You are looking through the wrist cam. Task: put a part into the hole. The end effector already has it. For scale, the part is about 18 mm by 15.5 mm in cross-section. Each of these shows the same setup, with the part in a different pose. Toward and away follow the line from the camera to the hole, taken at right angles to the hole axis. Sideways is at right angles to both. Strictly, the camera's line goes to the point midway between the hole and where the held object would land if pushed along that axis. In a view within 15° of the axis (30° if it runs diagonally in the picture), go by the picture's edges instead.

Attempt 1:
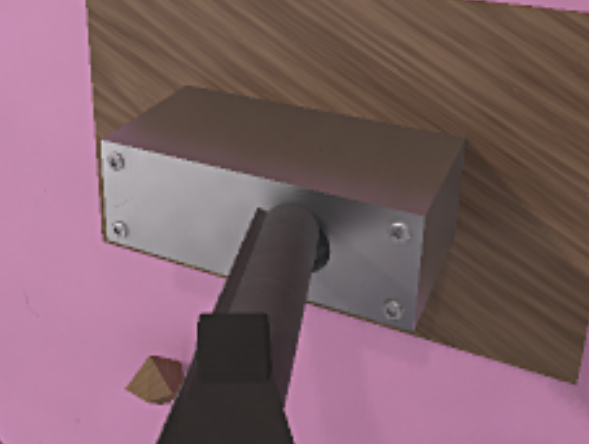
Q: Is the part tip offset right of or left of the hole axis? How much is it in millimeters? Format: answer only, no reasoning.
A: left, 4 mm
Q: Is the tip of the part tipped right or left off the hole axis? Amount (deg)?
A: left, 9.4°
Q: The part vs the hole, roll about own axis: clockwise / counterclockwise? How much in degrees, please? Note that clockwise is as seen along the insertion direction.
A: clockwise, 22.6°
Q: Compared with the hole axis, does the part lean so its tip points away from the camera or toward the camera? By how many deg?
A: away, 15.2°

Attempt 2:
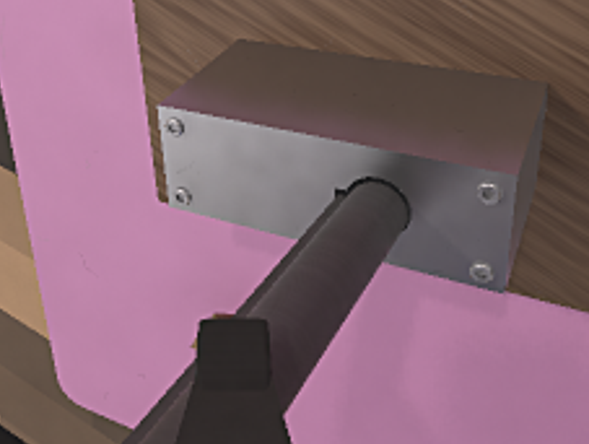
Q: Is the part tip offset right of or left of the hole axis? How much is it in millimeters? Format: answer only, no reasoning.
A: 0 mm
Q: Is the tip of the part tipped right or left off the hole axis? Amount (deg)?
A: right, 3.4°
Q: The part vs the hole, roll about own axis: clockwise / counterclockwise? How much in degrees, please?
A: clockwise, 1.0°
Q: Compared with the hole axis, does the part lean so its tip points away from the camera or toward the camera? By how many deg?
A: away, 6.6°

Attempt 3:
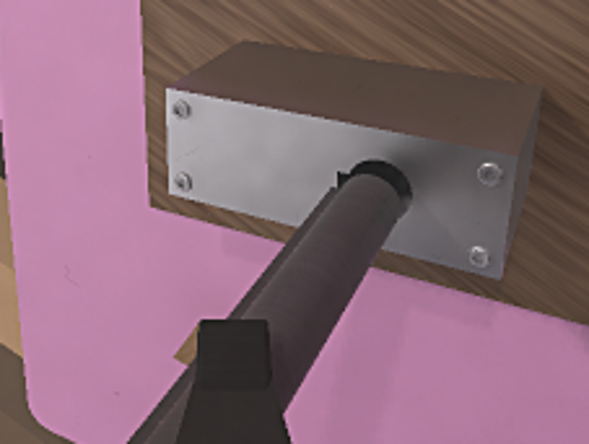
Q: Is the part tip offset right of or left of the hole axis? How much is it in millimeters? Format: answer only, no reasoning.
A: 0 mm
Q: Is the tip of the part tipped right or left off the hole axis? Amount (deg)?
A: 0.0°
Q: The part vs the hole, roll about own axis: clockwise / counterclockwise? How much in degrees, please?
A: 0.0°
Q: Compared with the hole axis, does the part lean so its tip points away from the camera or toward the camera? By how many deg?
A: 0.0°

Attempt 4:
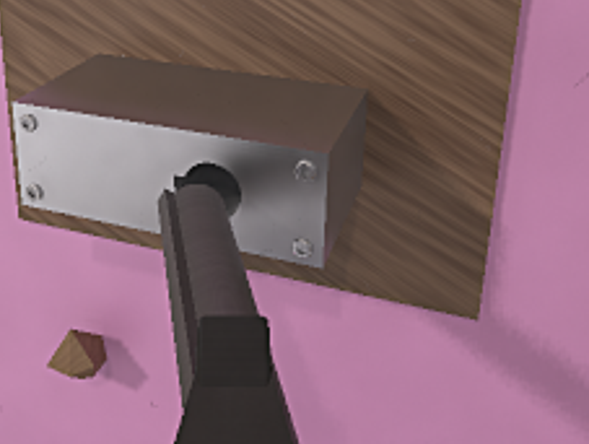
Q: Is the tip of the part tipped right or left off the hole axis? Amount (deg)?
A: left, 20.9°
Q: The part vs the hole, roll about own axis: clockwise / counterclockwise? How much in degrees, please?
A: clockwise, 29.9°
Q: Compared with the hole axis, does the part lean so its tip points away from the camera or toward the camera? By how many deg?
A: away, 21.0°

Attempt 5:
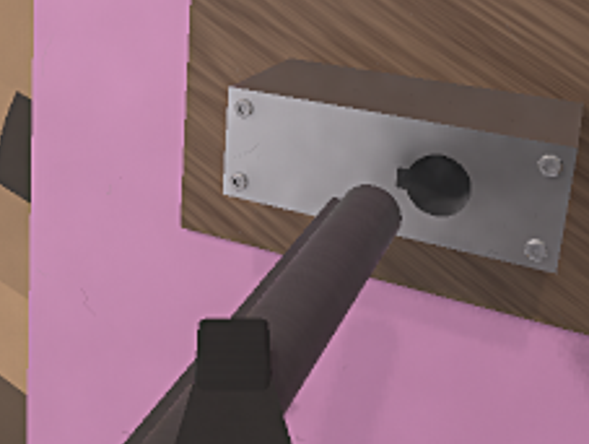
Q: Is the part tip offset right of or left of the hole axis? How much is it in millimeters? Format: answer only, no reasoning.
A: left, 12 mm
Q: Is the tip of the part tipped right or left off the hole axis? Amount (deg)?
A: right, 1.9°
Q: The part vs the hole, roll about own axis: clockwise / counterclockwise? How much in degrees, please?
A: 0.0°
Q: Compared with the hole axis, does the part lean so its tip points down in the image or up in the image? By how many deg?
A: up, 5.4°

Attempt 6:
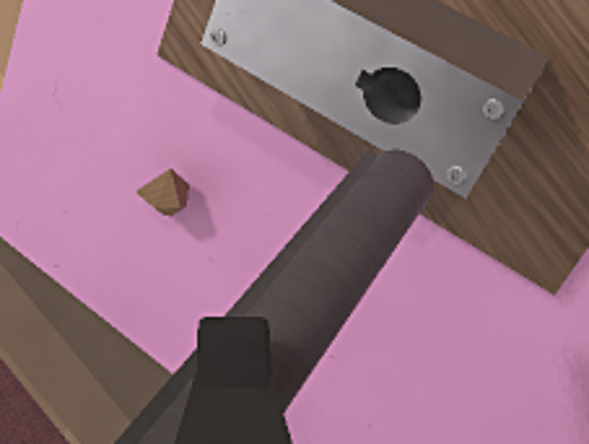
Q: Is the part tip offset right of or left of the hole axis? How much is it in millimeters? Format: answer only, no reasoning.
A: right, 16 mm
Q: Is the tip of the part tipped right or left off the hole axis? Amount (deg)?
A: right, 3.8°
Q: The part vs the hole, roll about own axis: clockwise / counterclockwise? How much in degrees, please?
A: clockwise, 2.9°
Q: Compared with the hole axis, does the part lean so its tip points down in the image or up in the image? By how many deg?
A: up, 9.4°

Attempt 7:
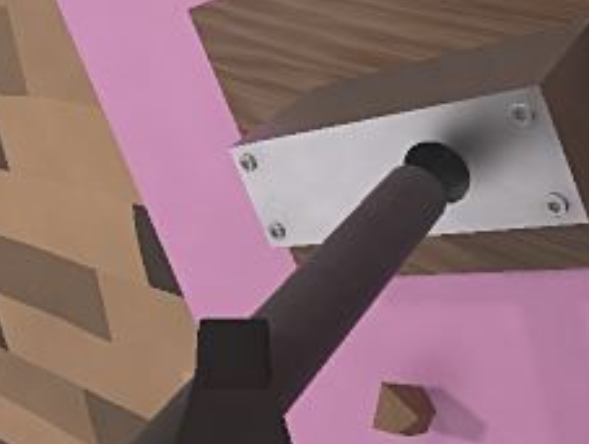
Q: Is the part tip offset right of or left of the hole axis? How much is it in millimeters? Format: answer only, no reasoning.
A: 0 mm
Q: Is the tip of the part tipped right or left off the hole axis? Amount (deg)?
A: left, 0.2°
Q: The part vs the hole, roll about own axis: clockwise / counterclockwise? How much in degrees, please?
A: 0.0°

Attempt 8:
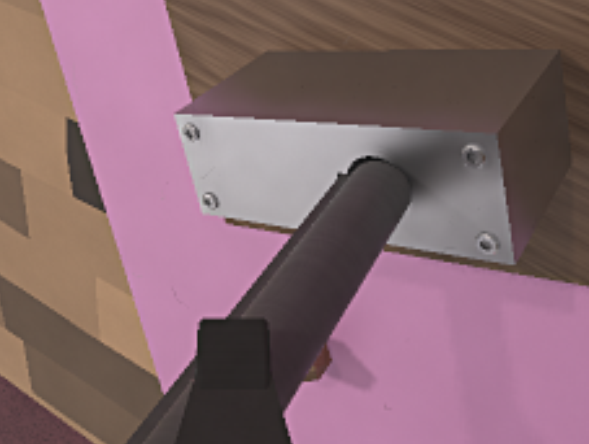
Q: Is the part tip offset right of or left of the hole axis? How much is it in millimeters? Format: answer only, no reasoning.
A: right, 1 mm
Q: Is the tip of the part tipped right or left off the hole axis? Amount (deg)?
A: left, 4.0°
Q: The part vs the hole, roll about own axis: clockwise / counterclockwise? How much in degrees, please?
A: clockwise, 11.5°
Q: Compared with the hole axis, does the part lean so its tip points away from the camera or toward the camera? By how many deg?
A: away, 6.6°
